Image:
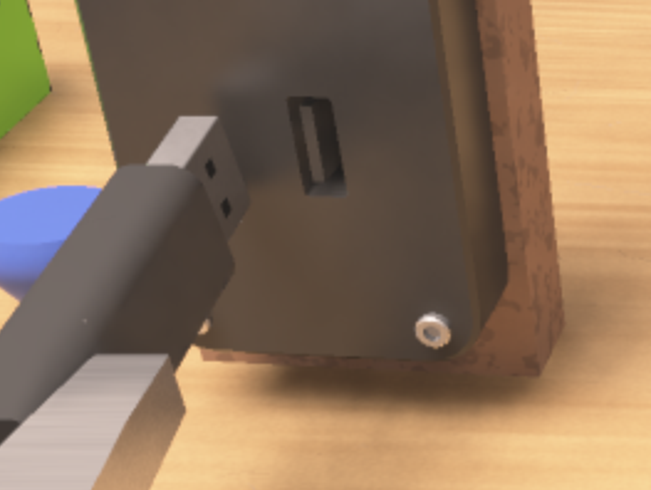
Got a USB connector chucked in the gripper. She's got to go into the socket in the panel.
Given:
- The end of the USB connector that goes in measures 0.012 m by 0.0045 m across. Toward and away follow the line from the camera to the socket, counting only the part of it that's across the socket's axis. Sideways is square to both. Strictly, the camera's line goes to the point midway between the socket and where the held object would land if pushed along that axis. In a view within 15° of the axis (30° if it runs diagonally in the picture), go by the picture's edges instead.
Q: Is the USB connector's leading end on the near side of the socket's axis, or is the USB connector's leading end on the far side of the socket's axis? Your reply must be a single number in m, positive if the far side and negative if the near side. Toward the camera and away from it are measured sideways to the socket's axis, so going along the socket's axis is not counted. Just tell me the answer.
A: 0.008

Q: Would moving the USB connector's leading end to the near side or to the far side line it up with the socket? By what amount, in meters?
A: 0.008 m to the near side

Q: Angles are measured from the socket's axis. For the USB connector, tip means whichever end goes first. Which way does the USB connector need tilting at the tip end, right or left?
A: Right

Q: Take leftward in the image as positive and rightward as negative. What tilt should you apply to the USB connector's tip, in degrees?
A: -7.3°
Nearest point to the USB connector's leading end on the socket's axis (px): (307, 158)
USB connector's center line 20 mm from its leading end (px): (147, 267)
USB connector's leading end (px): (216, 159)

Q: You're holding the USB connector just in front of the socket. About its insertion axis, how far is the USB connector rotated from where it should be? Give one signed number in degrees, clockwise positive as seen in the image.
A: -3.9°

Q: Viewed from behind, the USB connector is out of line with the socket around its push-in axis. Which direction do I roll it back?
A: Clockwise
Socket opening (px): (317, 147)

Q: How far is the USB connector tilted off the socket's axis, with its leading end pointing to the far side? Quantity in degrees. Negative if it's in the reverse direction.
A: -5.7

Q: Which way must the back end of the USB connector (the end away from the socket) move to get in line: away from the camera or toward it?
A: Toward it
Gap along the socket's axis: 0.003 m
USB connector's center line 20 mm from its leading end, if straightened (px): (135, 241)
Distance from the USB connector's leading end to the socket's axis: 0.010 m
